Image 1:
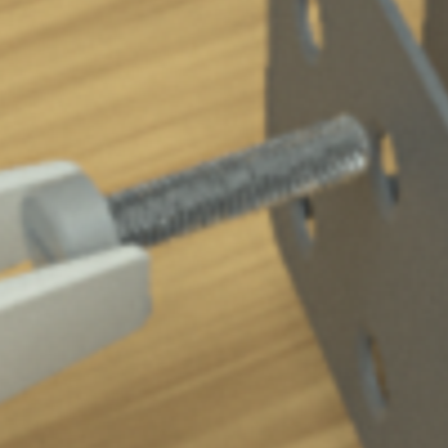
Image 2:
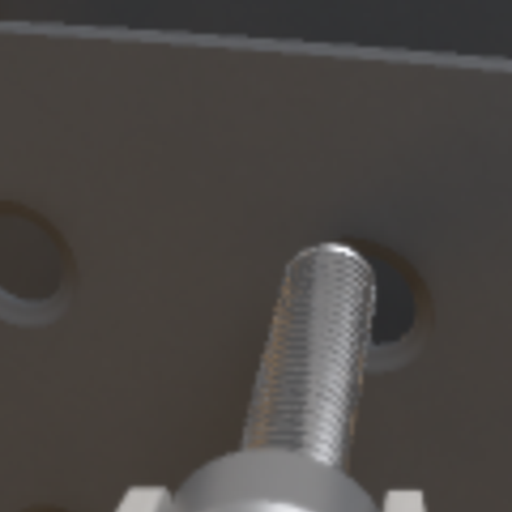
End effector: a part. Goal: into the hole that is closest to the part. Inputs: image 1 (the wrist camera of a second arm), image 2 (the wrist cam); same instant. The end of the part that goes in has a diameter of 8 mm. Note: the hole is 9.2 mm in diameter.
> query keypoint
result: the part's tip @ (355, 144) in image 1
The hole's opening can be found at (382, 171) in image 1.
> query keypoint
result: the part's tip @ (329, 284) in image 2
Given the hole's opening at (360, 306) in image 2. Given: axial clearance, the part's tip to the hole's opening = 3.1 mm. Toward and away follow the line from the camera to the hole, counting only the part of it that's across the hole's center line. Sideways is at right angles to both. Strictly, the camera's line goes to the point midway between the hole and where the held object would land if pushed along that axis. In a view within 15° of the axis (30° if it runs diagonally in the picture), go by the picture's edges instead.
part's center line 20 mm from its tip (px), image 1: (209, 194)
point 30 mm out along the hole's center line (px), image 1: (142, 209)
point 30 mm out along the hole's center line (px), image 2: (228, 506)
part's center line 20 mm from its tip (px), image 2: (301, 418)
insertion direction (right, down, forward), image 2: [0.28, -0.52, 0.81]
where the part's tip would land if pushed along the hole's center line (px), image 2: (342, 266)
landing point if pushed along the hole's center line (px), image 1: (379, 140)

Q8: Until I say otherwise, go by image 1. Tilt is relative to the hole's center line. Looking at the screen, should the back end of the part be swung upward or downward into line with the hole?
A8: upward

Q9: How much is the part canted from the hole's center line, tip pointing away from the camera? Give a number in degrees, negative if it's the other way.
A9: 10

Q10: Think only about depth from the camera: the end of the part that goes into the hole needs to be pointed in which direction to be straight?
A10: Toward the camera
